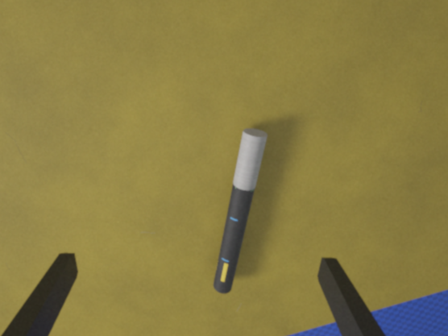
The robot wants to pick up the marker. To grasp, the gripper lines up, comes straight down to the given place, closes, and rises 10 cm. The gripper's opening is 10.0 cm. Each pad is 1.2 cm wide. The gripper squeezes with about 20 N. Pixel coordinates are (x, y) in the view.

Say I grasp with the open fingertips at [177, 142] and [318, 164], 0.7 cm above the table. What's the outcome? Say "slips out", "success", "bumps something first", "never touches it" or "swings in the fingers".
success
